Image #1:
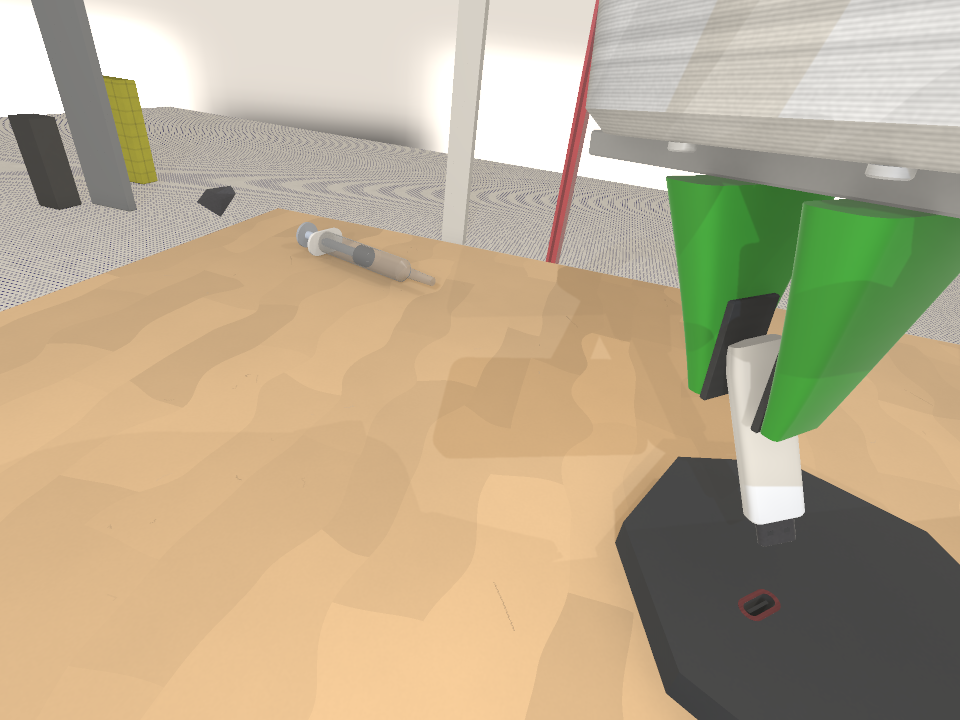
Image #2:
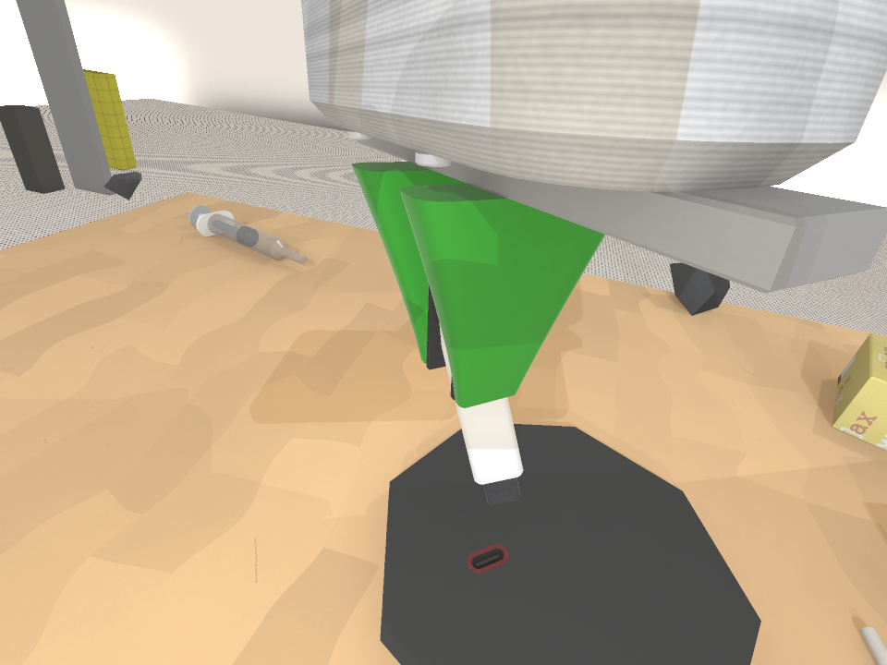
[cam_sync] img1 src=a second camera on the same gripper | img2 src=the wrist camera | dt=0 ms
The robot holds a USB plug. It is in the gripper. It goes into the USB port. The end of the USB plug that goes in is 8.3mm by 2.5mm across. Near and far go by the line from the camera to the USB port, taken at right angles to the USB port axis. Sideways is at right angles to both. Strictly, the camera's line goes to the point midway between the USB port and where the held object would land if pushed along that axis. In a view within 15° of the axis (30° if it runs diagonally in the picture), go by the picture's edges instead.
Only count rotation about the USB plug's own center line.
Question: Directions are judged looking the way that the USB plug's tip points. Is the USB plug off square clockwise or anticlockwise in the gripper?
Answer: clockwise
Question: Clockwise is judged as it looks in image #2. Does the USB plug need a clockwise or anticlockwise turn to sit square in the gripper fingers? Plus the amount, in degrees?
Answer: anticlockwise, 23°
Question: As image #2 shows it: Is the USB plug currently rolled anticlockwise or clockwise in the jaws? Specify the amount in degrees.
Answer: clockwise, 23°
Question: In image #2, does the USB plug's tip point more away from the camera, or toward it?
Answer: away
